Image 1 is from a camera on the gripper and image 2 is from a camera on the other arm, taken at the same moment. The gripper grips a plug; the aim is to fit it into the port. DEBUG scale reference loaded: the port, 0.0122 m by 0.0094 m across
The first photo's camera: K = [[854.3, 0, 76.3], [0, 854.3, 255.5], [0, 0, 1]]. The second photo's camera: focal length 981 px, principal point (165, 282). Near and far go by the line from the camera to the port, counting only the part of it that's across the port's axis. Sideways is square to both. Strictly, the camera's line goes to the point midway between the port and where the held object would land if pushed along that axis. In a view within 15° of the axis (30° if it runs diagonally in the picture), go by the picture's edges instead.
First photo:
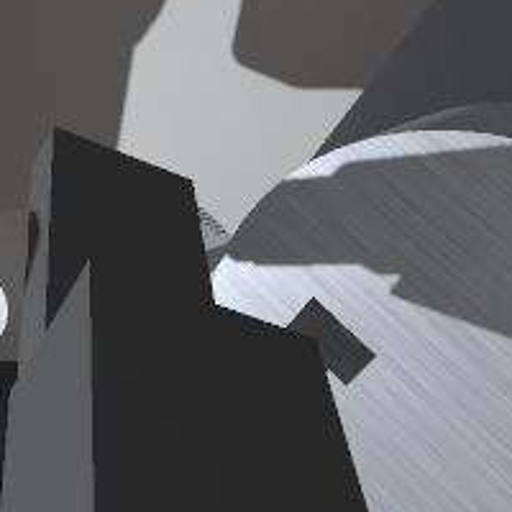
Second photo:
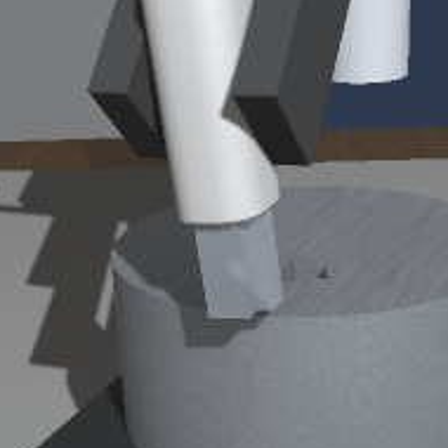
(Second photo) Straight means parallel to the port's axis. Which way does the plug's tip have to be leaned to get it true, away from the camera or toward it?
Away
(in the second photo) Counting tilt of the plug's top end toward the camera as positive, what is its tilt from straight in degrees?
-2°
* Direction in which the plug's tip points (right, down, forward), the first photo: [0.58, -0.16, 0.80]
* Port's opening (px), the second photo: (302, 270)
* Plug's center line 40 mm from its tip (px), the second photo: (203, 38)
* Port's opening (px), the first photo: (329, 341)
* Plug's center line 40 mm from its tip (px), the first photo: (37, 277)
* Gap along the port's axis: 3.4 mm
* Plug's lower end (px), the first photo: (198, 230)
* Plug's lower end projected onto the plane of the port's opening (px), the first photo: (210, 225)
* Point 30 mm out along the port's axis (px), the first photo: (228, 418)
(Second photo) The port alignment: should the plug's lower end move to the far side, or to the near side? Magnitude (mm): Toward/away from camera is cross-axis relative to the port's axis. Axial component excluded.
Far side, 23.3 mm
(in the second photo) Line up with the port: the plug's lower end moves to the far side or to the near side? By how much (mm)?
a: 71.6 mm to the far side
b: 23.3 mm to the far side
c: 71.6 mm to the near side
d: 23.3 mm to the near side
b
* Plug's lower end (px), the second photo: (244, 305)
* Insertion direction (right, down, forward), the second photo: [0.07, 0.93, 0.36]
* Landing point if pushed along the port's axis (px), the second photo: (245, 325)
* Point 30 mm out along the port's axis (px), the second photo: (298, 98)
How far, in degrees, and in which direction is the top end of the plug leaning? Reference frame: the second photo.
6° to the left
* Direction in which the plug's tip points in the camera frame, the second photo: [0.17, 0.93, 0.31]
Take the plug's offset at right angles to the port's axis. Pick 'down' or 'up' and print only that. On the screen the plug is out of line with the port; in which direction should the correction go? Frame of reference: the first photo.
down
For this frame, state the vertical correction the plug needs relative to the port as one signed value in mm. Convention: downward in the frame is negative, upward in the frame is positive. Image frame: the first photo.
-24.0 mm
